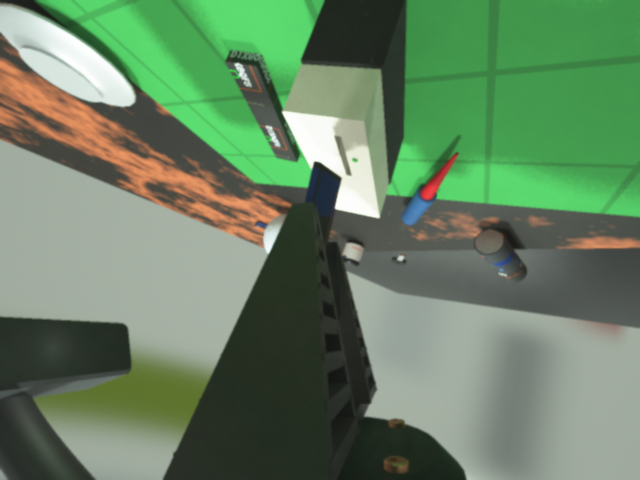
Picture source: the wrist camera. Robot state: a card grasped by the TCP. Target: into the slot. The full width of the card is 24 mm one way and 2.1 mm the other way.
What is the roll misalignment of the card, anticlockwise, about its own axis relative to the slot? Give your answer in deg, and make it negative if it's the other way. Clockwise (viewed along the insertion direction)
0
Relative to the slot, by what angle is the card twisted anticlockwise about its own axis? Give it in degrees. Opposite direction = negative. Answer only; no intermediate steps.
0
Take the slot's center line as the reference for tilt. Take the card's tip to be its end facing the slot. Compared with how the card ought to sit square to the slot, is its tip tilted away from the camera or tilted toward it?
Toward it
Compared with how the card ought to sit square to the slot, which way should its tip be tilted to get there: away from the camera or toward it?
Away from the camera
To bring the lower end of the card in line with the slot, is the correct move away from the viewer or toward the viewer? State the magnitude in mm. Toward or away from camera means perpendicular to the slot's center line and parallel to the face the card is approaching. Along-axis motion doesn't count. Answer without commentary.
Away, 5.7 mm
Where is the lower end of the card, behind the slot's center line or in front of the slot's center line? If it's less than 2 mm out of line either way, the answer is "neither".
In front
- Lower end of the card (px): (329,169)
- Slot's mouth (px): (343,158)
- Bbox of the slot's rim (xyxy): [333, 135, 352, 176]
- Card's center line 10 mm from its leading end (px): (322,201)
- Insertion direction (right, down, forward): [0.30, -0.93, 0.22]
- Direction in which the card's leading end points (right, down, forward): [0.22, -0.97, -0.08]
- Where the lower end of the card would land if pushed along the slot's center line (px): (337,146)
